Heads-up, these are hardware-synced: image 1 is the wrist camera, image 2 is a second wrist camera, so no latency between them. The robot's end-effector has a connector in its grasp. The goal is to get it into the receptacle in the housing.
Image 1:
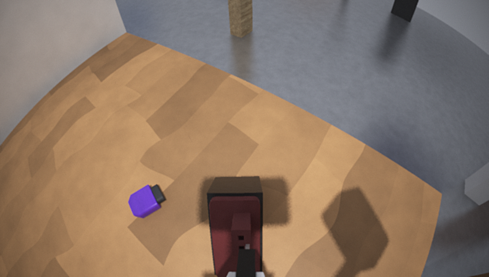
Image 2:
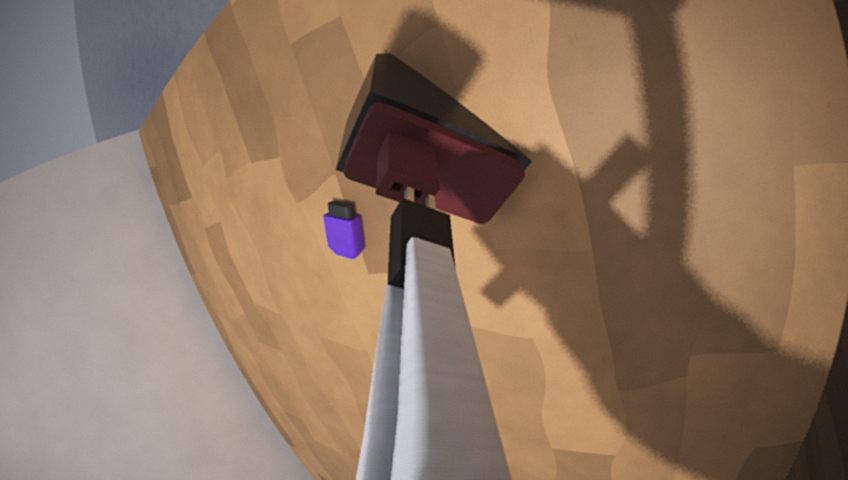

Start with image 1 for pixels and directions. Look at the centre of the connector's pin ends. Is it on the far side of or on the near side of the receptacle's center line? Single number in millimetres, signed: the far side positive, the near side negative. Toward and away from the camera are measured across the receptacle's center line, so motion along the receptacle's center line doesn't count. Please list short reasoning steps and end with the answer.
Image 1: leading end at (247, 251), receptacle at (241, 243)
Image 2: leading end at (419, 194), receptacle at (407, 190)
Let g be the gap along the axis, d the offset away from image 1's camera, and s the offset to the right in image 1
s ≈ 4.0 mm
In image 1 it looks 4.7 mm out along the axis: 0.54 g + 0.84 d - 0.02 s = 4.7
In image 2 it looks 4.2 mm across the axis (right is positive): 0.88 d + 0.48 s = 4.2
Solving: g = 4.8 mm, d = 2.6 mm
So: 2.6
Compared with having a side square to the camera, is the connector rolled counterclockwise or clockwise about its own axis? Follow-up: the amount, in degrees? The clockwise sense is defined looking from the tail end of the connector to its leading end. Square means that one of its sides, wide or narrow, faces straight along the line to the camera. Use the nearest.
counterclockwise, 3°
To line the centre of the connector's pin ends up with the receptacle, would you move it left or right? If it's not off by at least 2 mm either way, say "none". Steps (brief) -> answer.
Leading end at (247, 251), receptacle at (241, 243)
Gap along the axis ≈ 4.8 mm
Pushed straight in, it lands at (247, 246)
Its miss has a component of 6.3 px right
Scale that way ≈ 1.58 px/mm
Offset = 6.3 / 1.58 = 4.0 mm
So: left
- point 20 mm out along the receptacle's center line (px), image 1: (240, 262)
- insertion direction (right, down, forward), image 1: [0.01, -0.09, 1.00]
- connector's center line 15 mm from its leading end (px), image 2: (420, 224)
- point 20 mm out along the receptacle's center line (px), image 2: (408, 230)
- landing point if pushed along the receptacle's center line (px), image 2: (419, 185)
